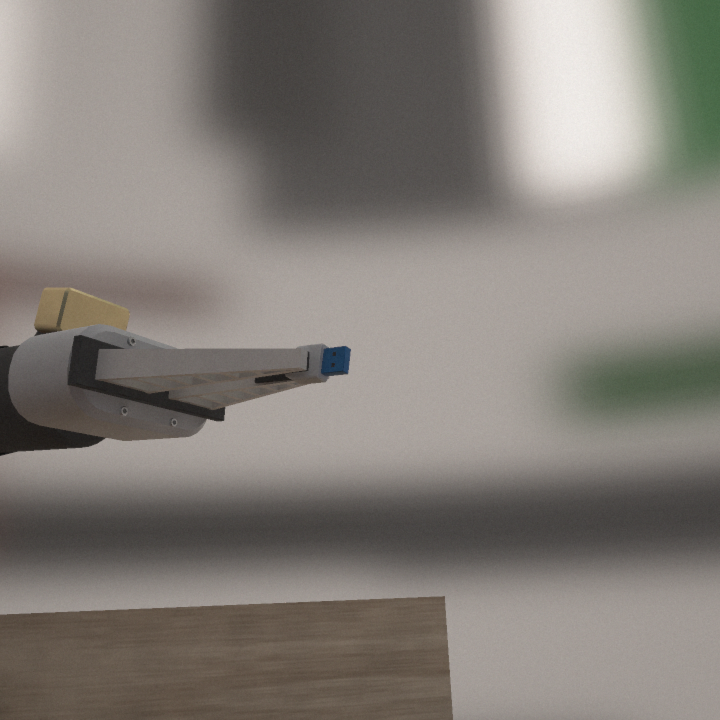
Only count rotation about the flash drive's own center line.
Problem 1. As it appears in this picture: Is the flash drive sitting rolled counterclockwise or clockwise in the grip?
Clockwise
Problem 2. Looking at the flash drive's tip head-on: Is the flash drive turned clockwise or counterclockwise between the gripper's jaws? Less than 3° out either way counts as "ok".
Clockwise
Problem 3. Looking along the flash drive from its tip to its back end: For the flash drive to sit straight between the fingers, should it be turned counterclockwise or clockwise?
Counterclockwise
